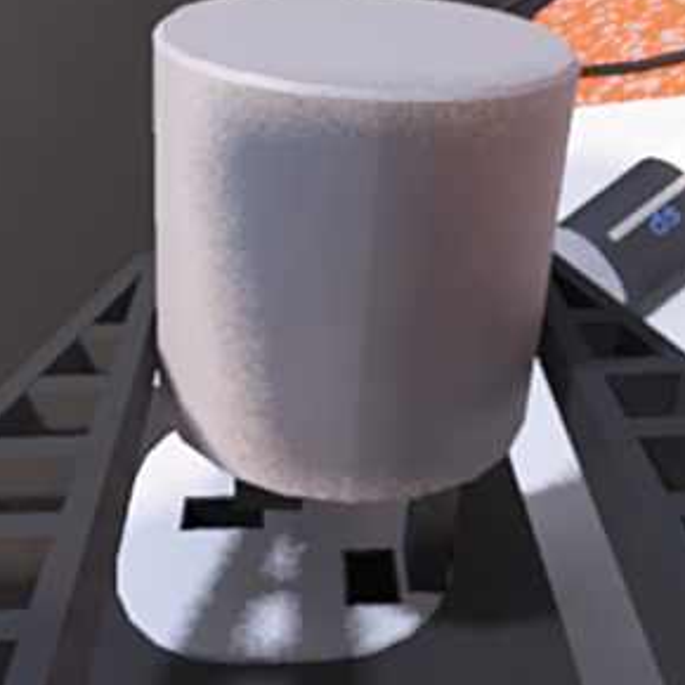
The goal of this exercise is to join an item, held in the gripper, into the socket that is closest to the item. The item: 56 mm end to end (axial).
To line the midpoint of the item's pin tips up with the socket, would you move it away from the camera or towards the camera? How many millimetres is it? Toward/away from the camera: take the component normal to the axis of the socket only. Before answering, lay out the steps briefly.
Tip at [331, 503], socket at [285, 510]
Gap along the axis ≈ 2.2 mm
Pushed straight in, it lands at [332, 518]
Its miss has a component of 10.9 px towards the camera
Scale that way ≈ 5.79 px/mm
Offset = 10.9 / 5.79 = 1.9 mm
Final answer: Away, 1.9 mm
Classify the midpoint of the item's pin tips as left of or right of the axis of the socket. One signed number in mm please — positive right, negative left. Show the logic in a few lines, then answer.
Tip at [331, 503], socket at [285, 510]
Gap along the axis ≈ 2.2 mm
Pushed straight in, it lands at [332, 518]
Its miss has a component of 46.4 px right
Scale that way ≈ 8.36 px/mm
Offset = 46.4 / 8.36 = 5.6 mm
Final answer: +5.6
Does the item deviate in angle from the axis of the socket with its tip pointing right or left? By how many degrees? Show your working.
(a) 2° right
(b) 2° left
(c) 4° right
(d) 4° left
Tip at [331, 503]
50 mm back along its center line: [360, 94]
If it were straight, that would be at [320, 96]
The difference has a component of 40.1 px right
At about 10.21 px/mm, that's 40.1 / 10.21 = 3.9 mm
Its rear end leans asin(3.9 / 50) = 4° that way, so its tip points left
Final answer: d
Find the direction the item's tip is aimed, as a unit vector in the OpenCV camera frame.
[-0.05, 0.92, 0.38]
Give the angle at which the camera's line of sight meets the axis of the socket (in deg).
49°
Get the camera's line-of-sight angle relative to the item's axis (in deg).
51°
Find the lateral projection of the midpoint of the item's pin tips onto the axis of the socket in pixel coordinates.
[284, 495]
